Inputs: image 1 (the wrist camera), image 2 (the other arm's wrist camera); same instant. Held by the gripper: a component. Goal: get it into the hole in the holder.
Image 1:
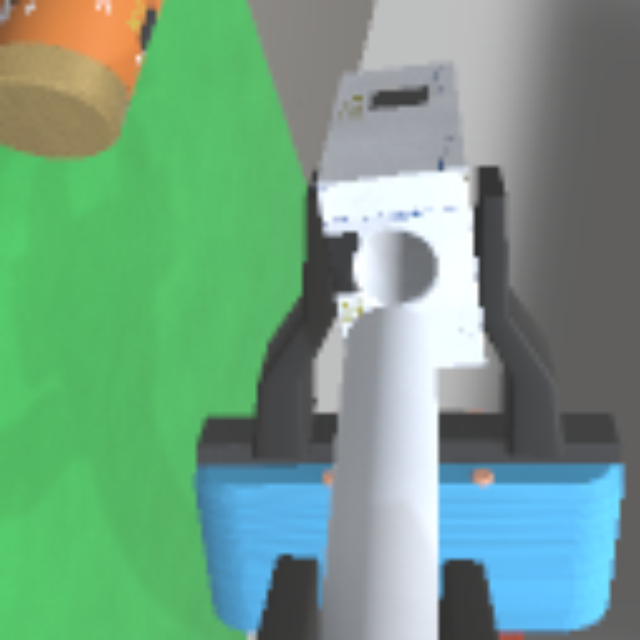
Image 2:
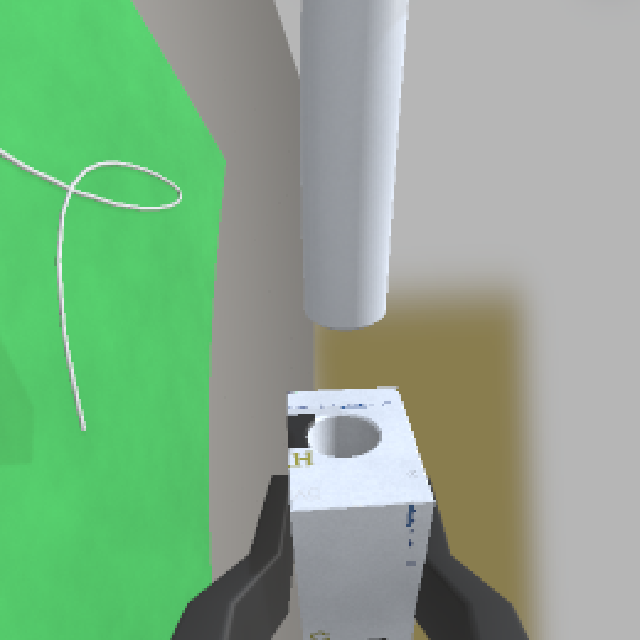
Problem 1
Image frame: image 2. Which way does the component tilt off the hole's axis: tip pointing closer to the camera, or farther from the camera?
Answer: Farther
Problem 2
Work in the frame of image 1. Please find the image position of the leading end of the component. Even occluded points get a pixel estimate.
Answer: (391, 338)
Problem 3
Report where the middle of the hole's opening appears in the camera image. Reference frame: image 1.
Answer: (394, 269)
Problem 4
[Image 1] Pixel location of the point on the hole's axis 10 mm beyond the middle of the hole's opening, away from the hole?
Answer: (393, 291)
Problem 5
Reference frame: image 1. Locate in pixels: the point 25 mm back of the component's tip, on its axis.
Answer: (387, 432)
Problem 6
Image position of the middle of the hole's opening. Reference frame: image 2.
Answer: (343, 433)
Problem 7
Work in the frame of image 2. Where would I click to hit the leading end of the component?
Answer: (345, 313)
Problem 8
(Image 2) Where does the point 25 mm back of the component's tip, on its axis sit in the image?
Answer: (347, 189)
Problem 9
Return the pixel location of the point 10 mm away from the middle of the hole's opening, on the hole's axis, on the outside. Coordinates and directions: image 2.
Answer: (343, 395)
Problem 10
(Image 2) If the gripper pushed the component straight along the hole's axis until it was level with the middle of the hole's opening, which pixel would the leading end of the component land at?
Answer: (343, 433)
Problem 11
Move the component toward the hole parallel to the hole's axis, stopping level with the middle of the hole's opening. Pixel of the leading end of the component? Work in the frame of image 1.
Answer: (394, 269)
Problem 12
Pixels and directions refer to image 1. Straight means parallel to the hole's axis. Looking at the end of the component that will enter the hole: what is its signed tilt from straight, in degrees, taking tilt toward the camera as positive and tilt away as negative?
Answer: 7°
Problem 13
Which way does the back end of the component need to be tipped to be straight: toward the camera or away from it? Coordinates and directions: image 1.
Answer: The back end needs to be tipped toward the camera.
